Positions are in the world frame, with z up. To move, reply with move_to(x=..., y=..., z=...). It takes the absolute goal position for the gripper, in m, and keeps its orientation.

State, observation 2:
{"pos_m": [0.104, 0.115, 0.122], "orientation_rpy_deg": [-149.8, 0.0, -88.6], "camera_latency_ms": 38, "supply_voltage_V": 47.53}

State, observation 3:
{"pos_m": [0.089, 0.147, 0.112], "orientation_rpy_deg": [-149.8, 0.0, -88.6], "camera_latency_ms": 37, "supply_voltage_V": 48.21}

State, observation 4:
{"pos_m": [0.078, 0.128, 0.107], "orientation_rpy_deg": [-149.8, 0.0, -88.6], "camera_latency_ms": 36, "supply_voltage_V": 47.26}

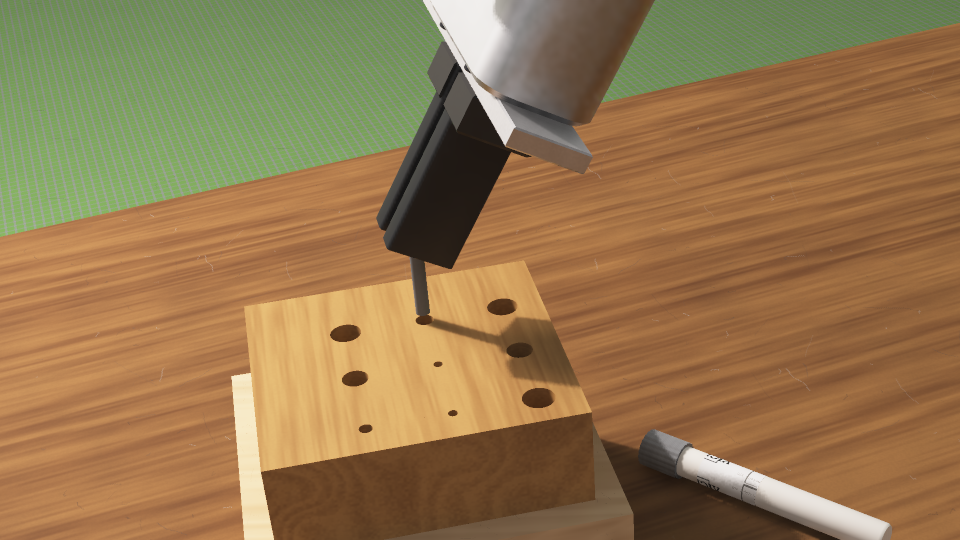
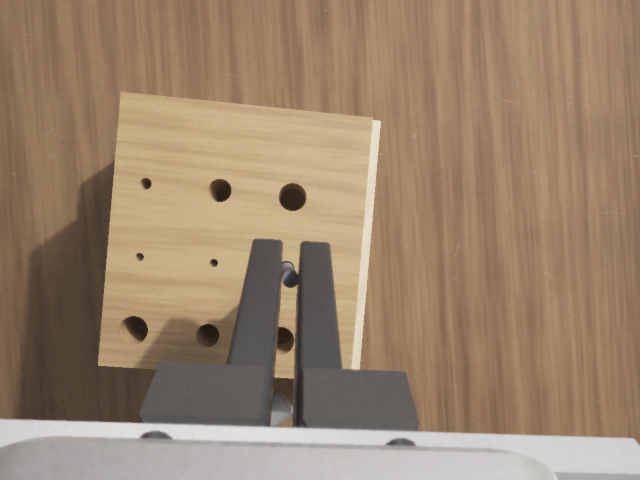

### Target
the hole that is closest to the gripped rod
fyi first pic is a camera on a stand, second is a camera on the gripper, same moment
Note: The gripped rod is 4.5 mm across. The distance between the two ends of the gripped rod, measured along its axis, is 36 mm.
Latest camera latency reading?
36 ms
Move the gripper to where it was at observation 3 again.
move_to(x=0.089, y=0.147, z=0.112)
